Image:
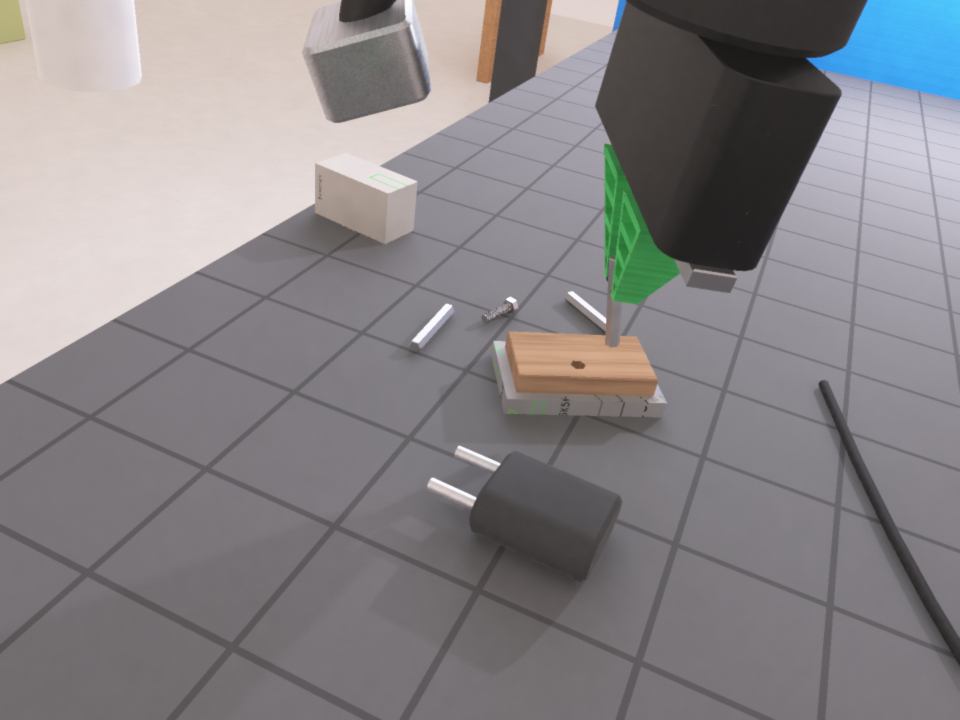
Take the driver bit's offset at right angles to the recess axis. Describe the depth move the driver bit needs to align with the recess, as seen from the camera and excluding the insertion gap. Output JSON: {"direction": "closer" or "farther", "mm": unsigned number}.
{"direction": "closer", "mm": 4}

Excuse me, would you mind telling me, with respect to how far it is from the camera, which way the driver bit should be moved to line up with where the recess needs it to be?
Nearer the camera

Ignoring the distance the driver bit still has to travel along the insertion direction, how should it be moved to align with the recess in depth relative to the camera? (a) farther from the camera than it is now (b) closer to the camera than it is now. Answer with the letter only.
b

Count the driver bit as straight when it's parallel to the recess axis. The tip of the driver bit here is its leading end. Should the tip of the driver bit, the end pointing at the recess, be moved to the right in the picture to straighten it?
No

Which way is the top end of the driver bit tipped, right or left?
It's tipped left.

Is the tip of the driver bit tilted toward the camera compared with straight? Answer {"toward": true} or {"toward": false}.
{"toward": true}

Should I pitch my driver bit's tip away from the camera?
Yes.

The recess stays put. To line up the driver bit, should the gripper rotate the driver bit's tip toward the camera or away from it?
Rotate the tip 4° away from the camera.

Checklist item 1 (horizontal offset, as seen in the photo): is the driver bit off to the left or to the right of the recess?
Right

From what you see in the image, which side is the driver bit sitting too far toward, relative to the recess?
The right

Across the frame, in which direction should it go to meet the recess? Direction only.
left
